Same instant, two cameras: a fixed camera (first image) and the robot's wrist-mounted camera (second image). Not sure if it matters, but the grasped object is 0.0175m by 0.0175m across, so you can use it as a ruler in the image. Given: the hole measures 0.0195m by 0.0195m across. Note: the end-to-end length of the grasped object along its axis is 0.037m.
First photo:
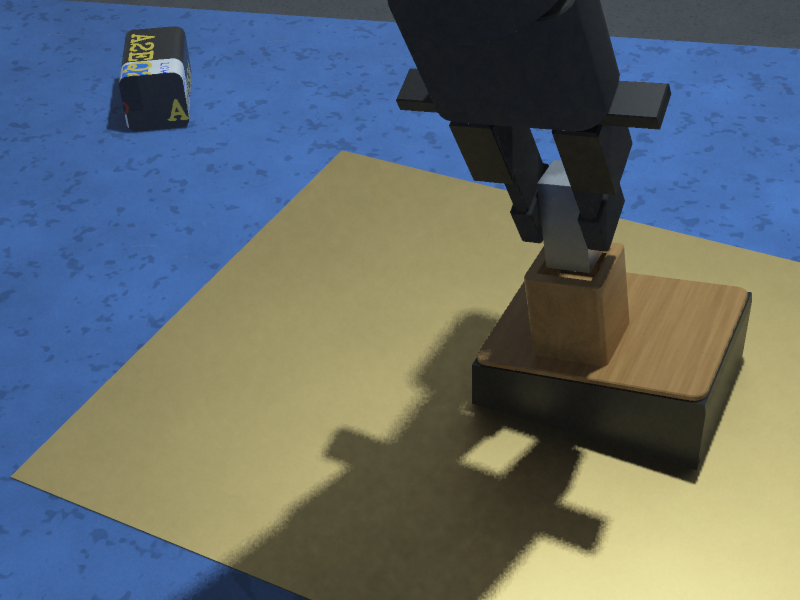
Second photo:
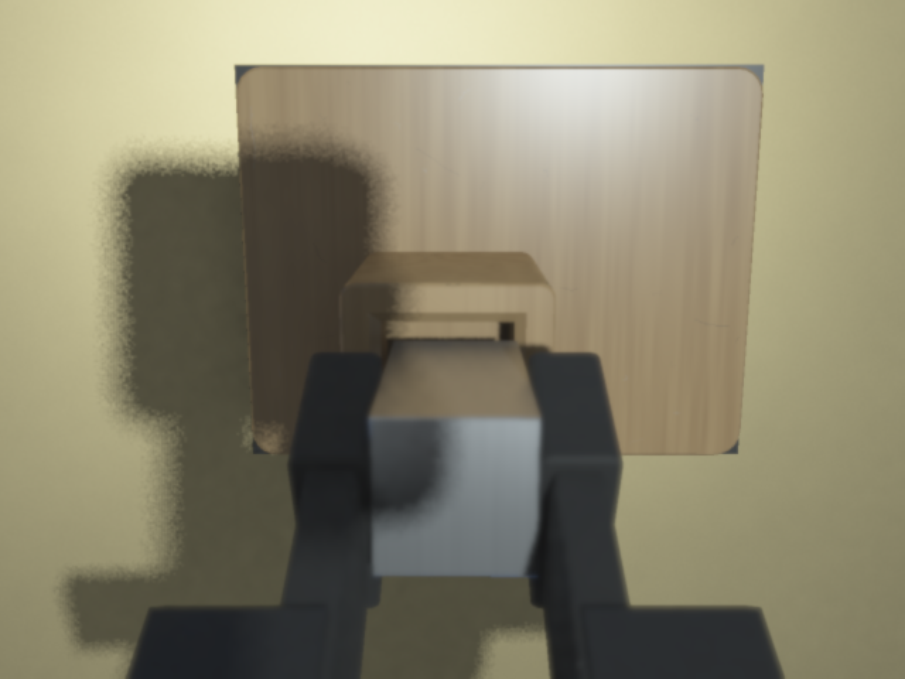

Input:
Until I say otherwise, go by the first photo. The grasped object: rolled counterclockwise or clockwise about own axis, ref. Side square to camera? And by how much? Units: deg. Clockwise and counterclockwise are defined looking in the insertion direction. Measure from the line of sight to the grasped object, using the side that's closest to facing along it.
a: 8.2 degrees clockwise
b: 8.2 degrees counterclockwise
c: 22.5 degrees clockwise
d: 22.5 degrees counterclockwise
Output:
c

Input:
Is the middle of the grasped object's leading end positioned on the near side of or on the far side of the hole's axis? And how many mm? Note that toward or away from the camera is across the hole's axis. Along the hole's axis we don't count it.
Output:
near side, 1.4 mm

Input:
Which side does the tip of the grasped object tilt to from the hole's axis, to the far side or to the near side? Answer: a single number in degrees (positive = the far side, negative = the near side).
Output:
-0.3

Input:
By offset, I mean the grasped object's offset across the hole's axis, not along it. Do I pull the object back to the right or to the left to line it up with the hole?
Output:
left

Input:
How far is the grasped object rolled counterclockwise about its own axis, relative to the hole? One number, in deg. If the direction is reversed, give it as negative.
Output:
0.0

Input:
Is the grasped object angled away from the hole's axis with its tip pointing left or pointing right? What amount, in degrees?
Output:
0.0 degrees
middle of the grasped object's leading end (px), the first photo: [575, 258]
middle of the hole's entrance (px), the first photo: [574, 260]
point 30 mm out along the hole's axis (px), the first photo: [567, 194]
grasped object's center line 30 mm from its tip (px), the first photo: [569, 190]
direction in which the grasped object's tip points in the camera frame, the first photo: [0.16, 0.81, 0.56]
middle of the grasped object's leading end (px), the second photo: [455, 399]
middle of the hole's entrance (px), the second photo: [447, 389]
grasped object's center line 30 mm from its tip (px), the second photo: [455, 473]
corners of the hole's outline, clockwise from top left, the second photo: [379, 323], [515, 323], [513, 452], [382, 452]
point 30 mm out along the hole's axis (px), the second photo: [445, 459]
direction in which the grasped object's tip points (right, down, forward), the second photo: [0.00, -0.20, 0.98]
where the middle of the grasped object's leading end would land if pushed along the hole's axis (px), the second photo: [455, 395]
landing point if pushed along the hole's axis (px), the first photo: [576, 262]

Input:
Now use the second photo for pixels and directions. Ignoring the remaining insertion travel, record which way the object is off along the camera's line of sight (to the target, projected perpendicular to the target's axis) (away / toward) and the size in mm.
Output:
Away, 1.0 mm
